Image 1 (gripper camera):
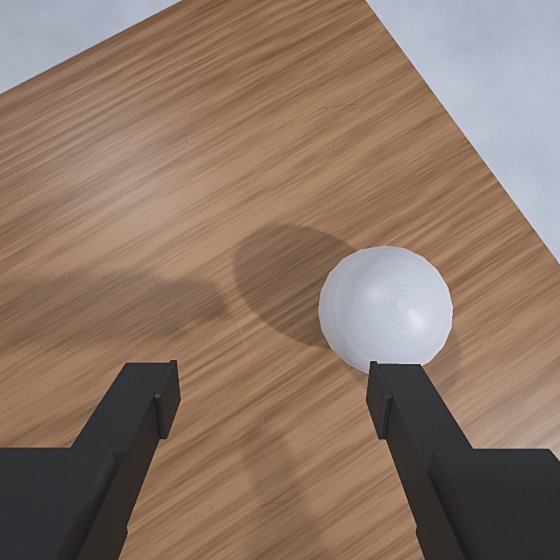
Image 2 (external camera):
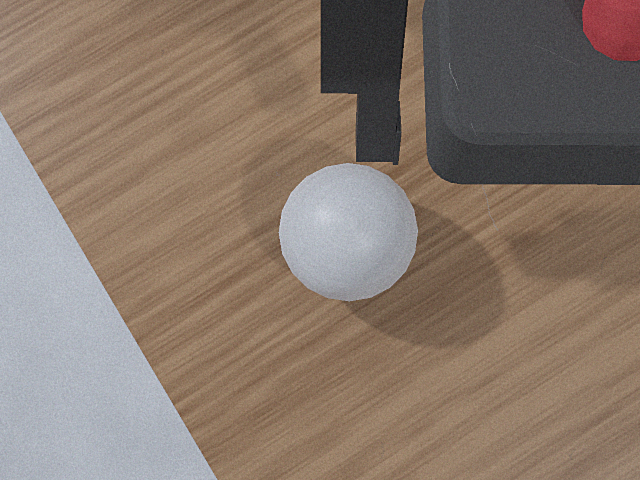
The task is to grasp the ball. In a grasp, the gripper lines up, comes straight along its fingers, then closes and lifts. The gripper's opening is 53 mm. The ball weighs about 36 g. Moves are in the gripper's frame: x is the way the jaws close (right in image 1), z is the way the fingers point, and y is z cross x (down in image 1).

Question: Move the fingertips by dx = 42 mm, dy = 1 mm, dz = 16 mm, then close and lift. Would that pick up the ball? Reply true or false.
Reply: false

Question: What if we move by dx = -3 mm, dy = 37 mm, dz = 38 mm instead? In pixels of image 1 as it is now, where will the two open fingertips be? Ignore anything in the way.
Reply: [201, 398] and [330, 398]

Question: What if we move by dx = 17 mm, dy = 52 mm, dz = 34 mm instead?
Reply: [251, 433] and [378, 434]

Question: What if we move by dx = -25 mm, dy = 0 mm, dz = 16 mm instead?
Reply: [112, 348] and [278, 349]

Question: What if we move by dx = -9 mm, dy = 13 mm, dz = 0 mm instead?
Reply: [150, 417] and [331, 418]
